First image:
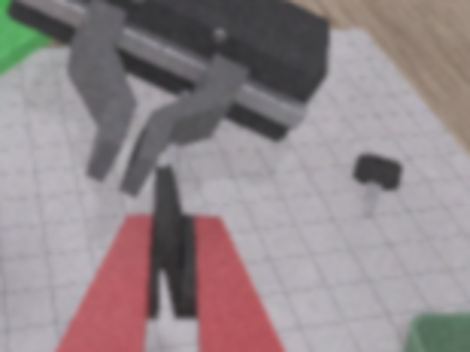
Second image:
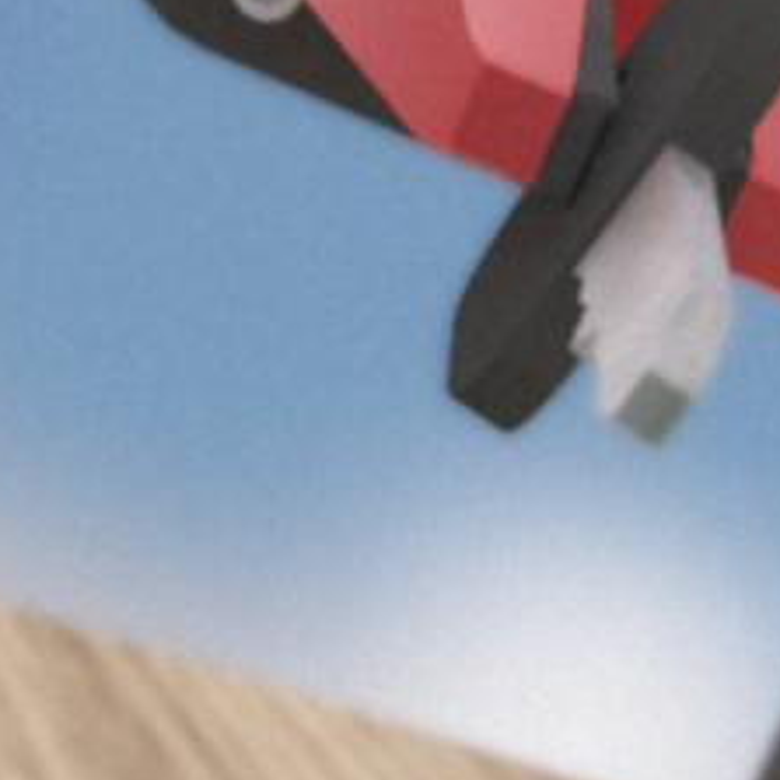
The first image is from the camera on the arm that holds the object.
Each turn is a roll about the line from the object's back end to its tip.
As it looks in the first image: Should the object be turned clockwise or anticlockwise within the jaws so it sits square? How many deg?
clockwise, 12 degrees
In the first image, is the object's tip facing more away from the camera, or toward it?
away
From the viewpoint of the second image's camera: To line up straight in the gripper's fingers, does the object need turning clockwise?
no
